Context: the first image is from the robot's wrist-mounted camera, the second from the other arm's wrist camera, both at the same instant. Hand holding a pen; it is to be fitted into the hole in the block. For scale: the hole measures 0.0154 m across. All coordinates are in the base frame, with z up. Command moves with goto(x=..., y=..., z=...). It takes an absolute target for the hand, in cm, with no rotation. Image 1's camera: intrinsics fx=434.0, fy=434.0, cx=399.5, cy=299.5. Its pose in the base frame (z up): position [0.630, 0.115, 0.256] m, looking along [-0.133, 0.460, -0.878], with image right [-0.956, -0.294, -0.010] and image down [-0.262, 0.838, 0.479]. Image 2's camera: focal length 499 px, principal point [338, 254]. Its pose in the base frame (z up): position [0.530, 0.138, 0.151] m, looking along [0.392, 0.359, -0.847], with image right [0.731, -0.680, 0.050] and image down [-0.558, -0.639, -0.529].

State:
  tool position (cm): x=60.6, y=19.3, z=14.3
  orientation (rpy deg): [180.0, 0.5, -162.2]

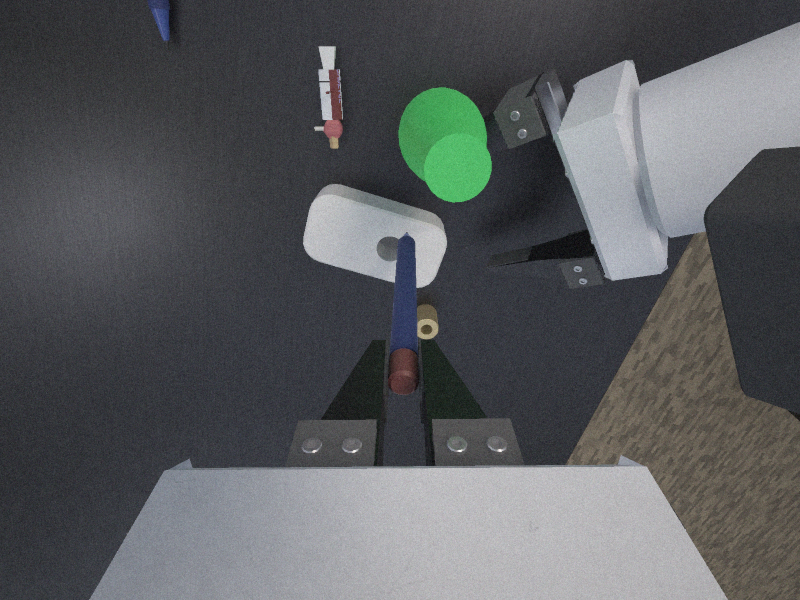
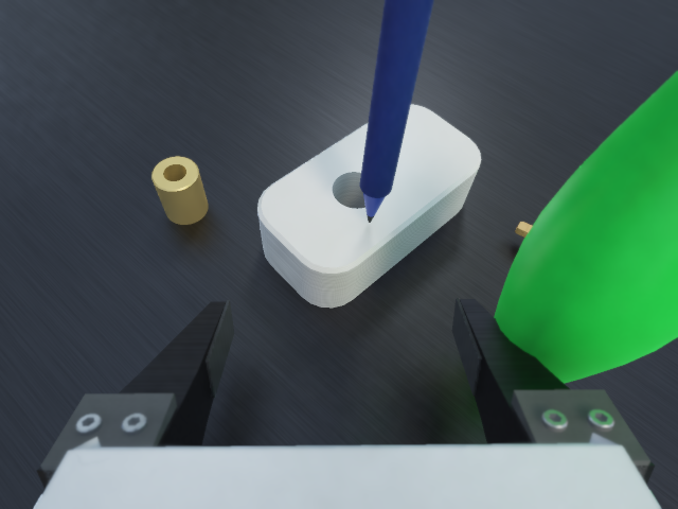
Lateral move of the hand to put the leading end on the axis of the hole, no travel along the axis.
goto(x=61.2, y=20.6, z=14.3)
